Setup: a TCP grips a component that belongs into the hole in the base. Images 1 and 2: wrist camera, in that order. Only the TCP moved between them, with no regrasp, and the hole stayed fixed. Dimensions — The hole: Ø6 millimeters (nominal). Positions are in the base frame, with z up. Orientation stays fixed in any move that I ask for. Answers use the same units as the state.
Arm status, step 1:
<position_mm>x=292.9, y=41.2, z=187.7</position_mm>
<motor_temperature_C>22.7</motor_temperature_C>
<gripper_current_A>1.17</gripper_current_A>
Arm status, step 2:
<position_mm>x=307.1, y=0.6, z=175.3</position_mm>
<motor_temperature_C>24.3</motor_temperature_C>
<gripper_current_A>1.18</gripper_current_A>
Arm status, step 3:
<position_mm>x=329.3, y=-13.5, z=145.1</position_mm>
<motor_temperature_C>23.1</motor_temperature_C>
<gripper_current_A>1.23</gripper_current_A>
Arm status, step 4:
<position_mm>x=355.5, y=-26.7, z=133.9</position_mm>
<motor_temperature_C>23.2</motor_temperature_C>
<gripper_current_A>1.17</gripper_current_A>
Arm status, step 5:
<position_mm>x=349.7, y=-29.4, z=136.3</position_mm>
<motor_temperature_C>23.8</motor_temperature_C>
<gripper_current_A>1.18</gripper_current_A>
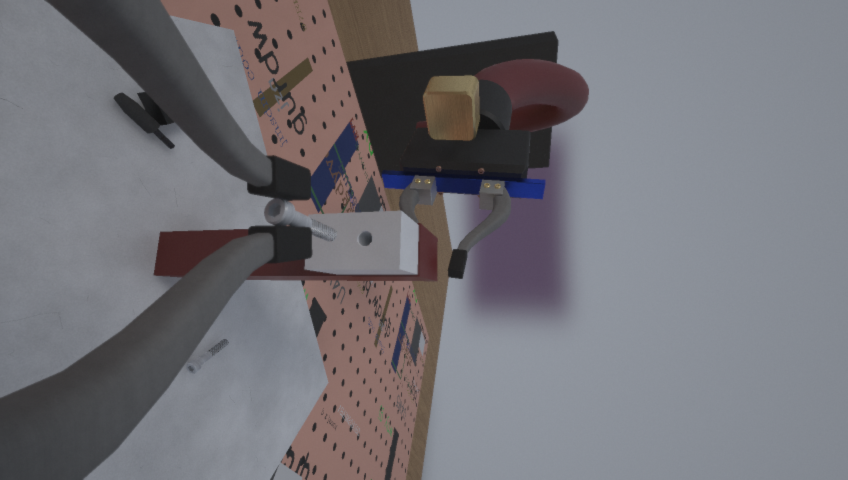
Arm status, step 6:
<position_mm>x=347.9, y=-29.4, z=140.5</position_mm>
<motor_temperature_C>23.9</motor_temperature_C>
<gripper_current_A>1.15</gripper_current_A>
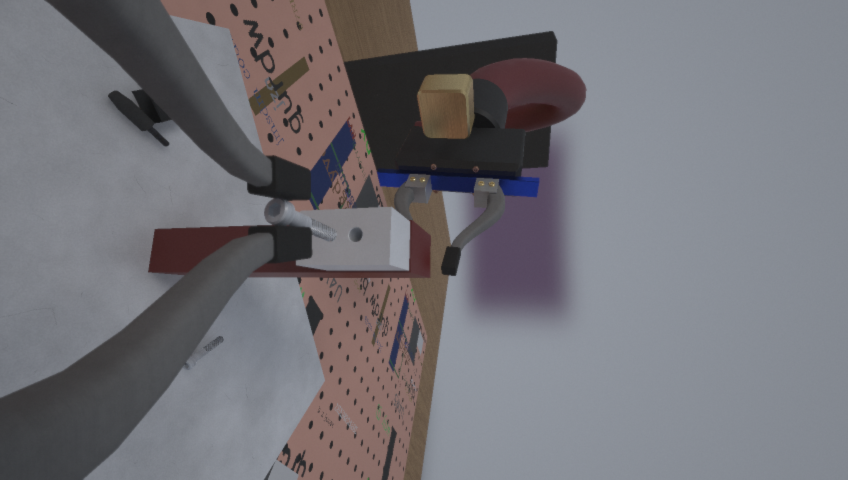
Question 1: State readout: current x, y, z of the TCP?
x=347.9, y=-29.4, z=140.5
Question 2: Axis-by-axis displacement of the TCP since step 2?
x=40.8, y=-30.0, z=-34.8
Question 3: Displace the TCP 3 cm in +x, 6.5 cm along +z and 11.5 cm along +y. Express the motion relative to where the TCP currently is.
x=30.0, y=115.0, z=65.0
